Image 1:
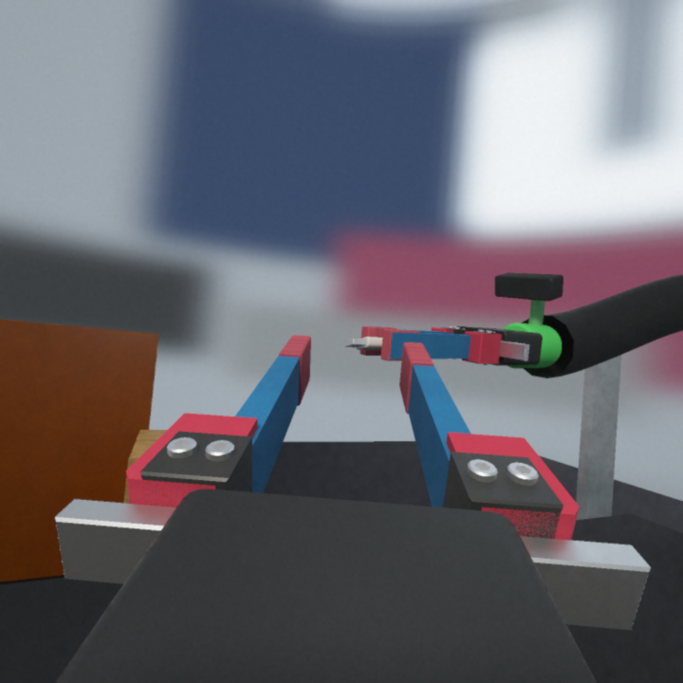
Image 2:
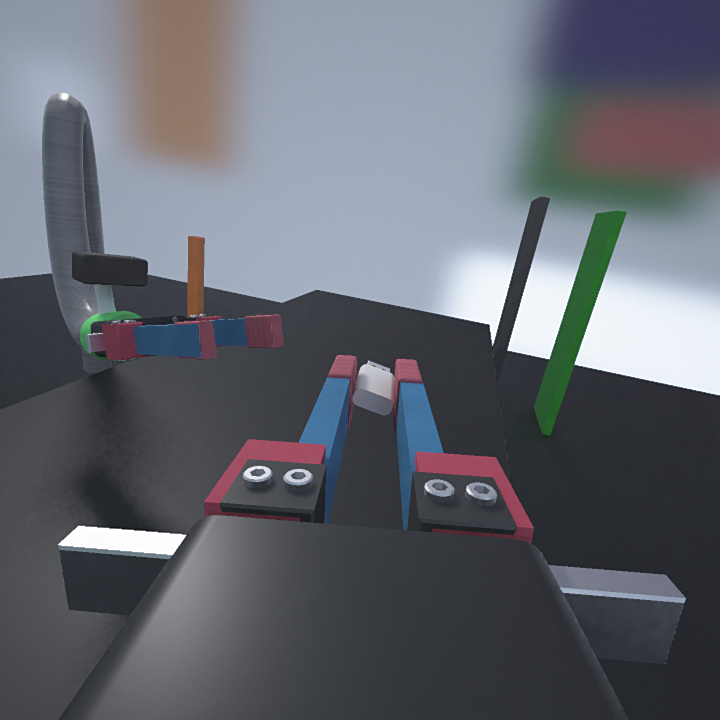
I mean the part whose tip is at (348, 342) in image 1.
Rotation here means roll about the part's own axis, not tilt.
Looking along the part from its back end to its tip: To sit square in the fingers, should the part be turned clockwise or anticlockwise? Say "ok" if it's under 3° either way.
Anticlockwise

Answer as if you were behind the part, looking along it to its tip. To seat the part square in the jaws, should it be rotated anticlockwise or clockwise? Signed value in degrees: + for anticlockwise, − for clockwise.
17.4

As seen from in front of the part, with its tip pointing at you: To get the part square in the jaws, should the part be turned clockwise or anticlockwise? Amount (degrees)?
Clockwise, 17.4°
